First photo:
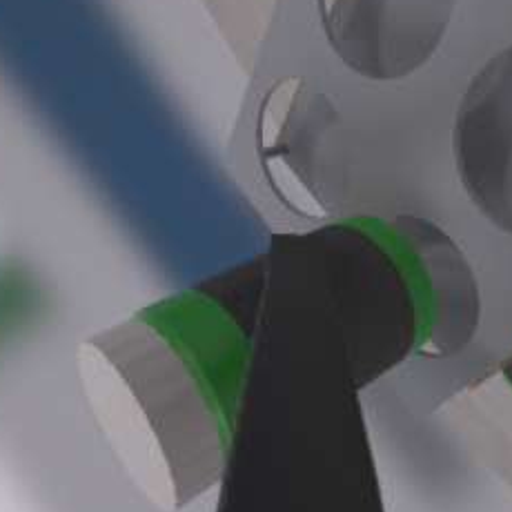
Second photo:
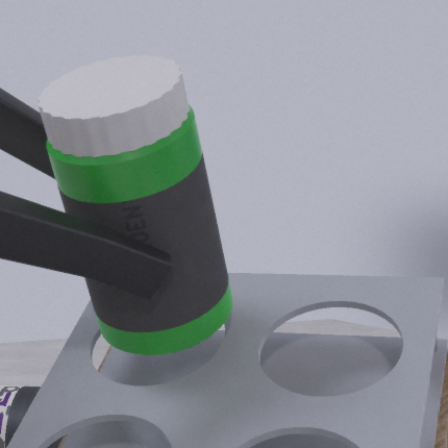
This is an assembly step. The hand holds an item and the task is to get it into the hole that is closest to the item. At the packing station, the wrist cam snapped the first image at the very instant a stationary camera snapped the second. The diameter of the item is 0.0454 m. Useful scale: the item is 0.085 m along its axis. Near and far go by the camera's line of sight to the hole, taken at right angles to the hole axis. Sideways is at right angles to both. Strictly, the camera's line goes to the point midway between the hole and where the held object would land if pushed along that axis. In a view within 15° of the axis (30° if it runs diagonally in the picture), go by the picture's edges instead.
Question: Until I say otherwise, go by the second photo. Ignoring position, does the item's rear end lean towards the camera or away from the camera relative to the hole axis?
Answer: Away

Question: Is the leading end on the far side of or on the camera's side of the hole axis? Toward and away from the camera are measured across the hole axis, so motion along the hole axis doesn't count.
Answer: Camera's side

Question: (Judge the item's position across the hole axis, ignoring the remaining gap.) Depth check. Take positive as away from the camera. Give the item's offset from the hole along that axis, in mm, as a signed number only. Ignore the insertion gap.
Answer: -3.2
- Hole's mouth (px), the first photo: [412, 287]
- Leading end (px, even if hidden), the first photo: [378, 283]
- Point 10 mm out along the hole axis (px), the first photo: [391, 299]
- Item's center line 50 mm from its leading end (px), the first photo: [247, 358]
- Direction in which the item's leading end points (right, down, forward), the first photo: [0.75, -0.39, 0.53]
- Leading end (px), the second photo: [167, 316]
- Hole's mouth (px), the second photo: [157, 338]
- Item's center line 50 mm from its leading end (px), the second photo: [135, 187]
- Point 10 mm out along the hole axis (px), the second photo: [151, 316]
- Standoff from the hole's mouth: 10.6 mm
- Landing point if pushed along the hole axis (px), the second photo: [173, 340]
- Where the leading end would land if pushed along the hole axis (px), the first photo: [400, 272]

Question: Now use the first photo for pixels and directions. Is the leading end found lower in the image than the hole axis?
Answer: No
